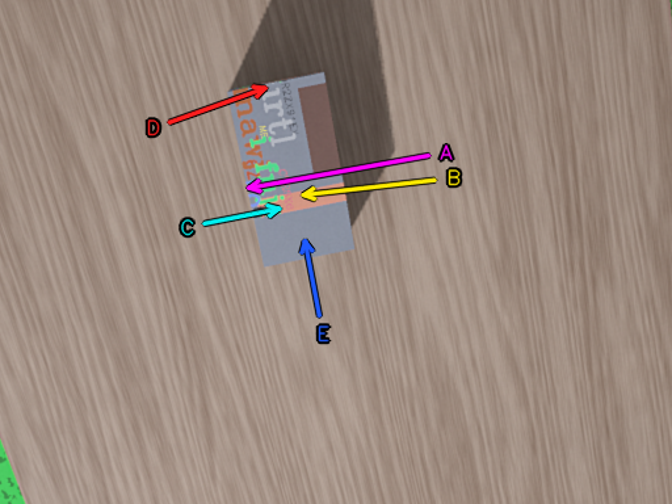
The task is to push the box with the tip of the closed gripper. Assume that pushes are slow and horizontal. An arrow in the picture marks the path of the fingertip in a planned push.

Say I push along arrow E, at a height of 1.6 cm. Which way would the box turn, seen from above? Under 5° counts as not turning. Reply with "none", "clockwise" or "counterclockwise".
none
